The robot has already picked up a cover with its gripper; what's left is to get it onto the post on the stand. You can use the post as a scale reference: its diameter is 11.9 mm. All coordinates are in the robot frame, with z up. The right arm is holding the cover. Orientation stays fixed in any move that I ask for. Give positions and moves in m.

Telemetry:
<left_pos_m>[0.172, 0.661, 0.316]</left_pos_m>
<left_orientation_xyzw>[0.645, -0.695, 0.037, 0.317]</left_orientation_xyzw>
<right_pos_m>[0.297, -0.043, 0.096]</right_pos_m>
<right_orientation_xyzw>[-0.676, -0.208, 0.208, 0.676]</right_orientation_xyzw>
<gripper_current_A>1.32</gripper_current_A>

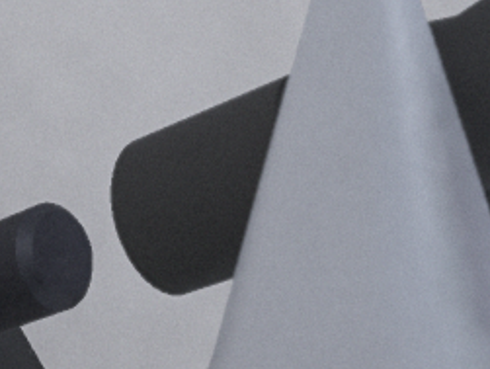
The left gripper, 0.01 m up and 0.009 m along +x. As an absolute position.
[0.181, 0.661, 0.326]
